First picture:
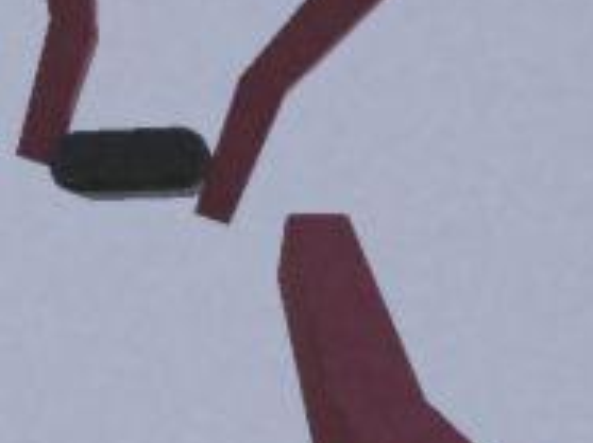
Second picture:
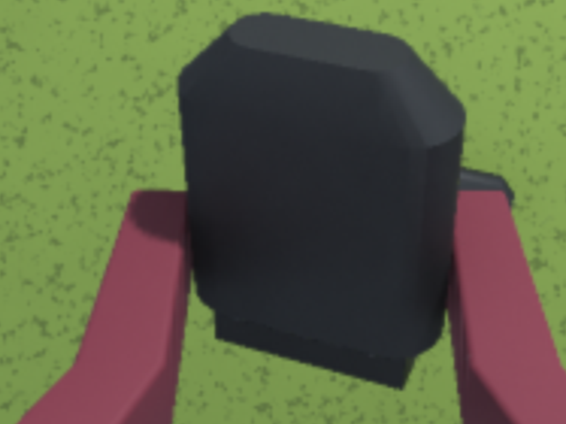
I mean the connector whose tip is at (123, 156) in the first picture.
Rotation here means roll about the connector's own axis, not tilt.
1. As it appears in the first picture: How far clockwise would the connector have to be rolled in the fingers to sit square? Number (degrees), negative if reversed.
20

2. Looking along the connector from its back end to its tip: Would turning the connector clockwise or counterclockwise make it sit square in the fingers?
counterclockwise

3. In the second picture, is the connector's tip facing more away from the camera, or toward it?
away

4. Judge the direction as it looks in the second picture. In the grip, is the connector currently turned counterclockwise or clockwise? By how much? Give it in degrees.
20° clockwise

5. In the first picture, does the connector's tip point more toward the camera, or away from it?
toward
